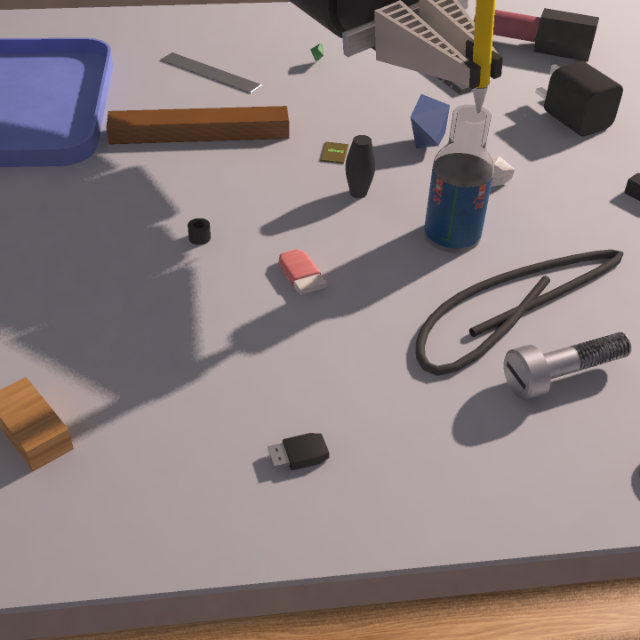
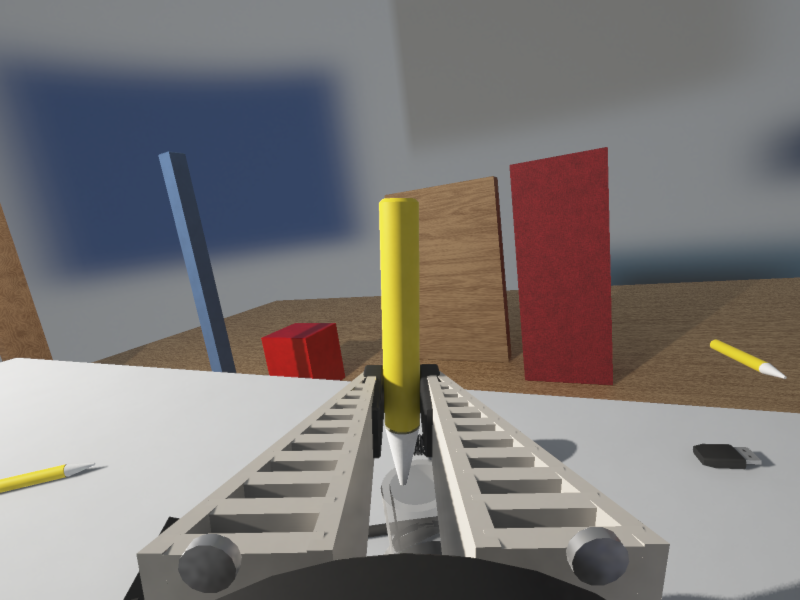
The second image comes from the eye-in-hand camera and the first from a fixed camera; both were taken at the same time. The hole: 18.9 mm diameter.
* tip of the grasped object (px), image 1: (478, 112)
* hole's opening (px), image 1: (472, 114)
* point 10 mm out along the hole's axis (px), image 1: (474, 100)
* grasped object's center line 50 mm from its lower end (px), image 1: (483, 41)
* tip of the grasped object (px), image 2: (403, 483)
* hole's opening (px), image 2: (418, 483)
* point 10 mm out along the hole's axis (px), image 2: (414, 455)
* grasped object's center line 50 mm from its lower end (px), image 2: (401, 334)
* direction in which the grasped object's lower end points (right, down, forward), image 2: [0.01, 0.98, 0.20]
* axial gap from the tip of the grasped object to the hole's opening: 0.3 mm
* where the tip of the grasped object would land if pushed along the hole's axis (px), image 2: (403, 483)
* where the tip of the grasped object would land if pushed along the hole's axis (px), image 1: (478, 112)

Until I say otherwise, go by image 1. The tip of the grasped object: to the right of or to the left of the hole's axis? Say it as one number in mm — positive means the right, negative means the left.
3.9

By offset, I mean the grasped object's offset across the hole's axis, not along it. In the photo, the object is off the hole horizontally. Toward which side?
The right side

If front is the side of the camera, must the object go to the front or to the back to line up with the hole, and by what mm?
To the front, 3.1 mm.

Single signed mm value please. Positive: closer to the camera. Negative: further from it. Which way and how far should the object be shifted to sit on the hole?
3.1

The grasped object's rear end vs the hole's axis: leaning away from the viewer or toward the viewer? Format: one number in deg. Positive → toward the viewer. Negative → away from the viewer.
5

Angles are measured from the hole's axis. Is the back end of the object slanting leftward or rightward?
It slants leftward.

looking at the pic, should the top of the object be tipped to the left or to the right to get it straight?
right
